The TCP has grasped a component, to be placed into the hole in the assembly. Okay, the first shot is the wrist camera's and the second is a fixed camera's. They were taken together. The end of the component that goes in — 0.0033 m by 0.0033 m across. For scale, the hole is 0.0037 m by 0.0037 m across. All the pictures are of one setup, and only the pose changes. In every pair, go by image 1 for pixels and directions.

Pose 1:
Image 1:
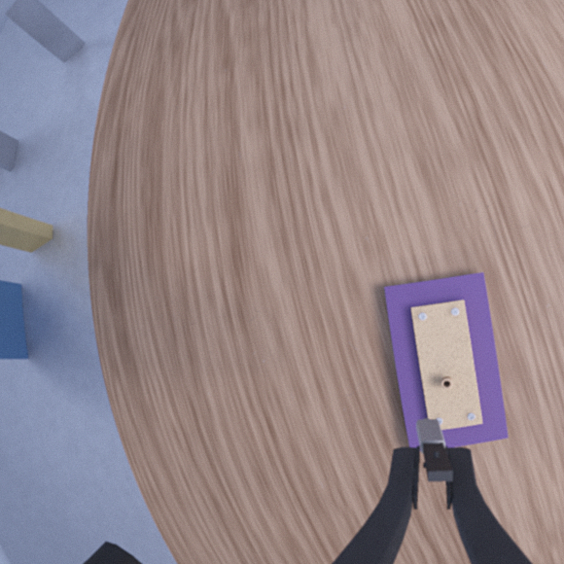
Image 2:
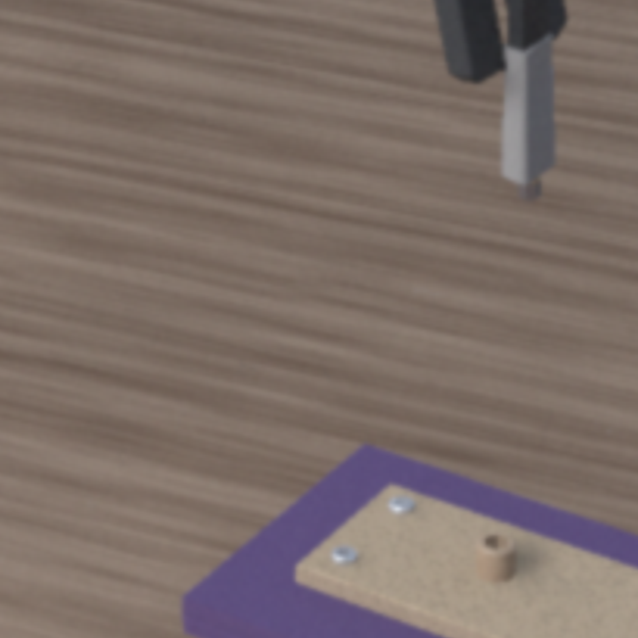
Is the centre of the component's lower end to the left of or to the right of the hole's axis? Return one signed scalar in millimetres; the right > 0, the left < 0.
-7.3
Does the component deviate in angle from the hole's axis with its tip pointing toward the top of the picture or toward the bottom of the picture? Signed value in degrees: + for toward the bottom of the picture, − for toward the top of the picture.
3

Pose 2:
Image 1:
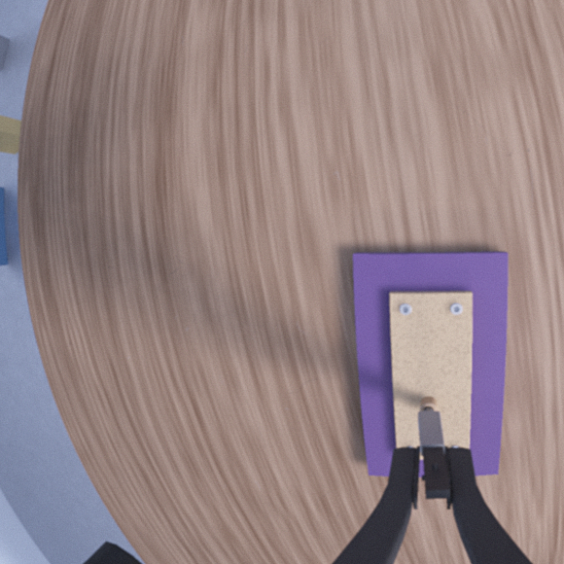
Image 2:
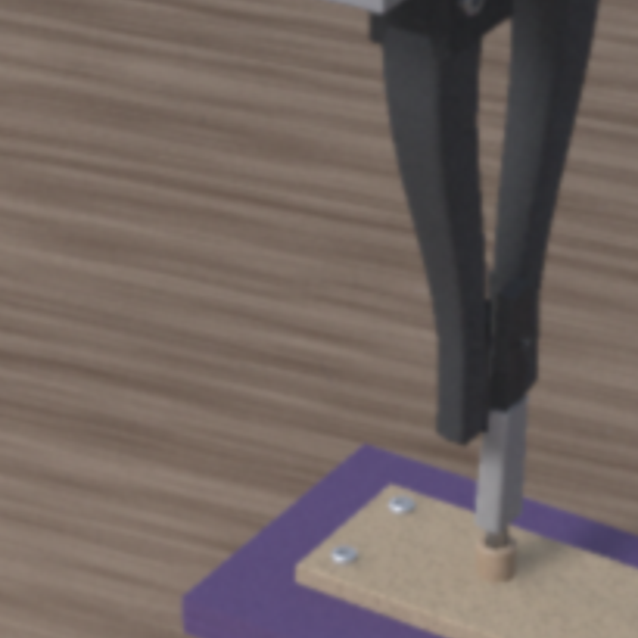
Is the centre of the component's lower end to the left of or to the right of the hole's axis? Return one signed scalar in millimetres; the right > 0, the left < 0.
0.0
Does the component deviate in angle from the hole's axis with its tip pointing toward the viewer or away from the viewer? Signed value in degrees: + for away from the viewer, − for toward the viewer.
4

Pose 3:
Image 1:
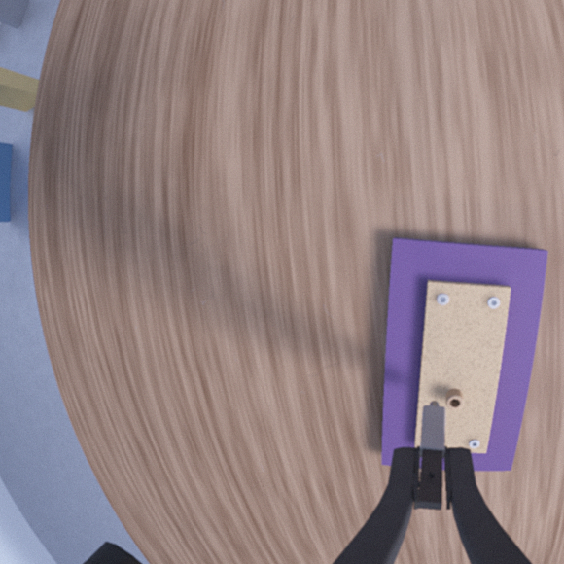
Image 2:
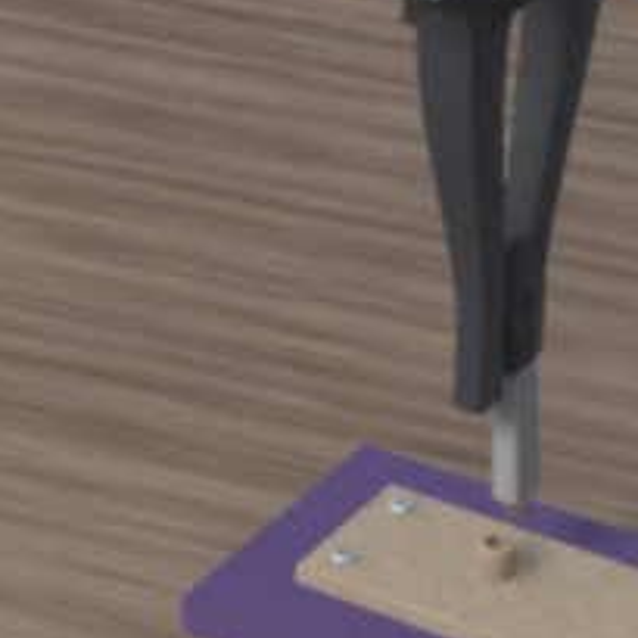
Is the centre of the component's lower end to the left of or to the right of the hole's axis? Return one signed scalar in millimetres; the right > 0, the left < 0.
-7.2
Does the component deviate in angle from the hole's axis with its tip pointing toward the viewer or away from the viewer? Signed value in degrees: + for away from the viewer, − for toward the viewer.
-2

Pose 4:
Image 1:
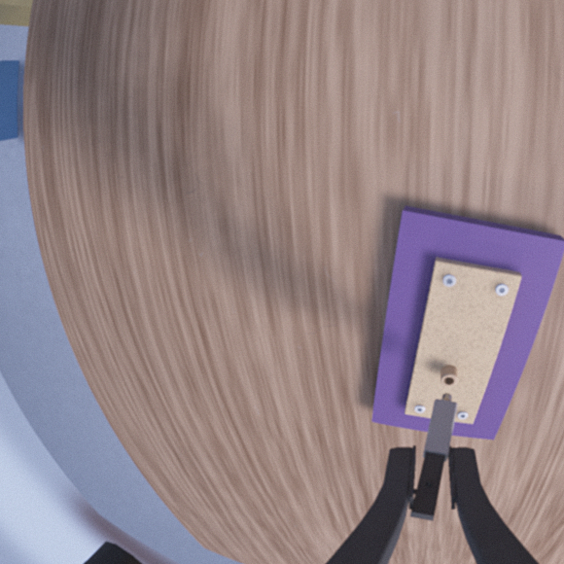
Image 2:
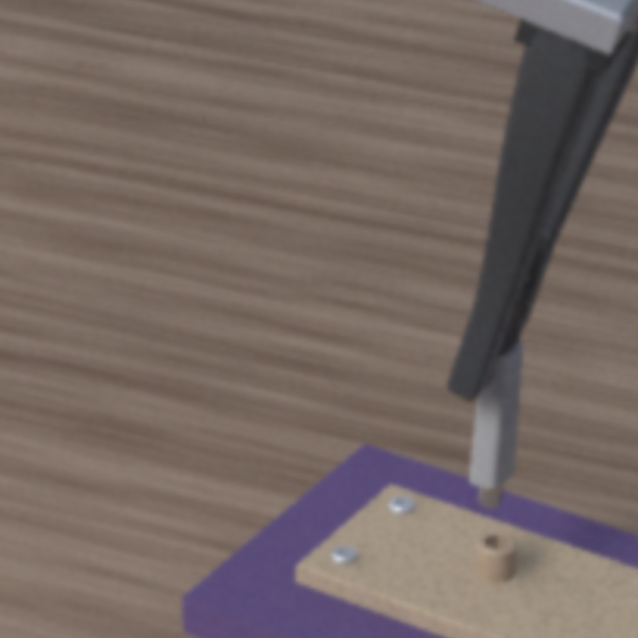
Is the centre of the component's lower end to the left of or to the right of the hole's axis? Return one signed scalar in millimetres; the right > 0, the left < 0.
-0.5
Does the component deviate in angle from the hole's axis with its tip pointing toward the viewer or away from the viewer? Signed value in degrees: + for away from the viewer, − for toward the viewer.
1
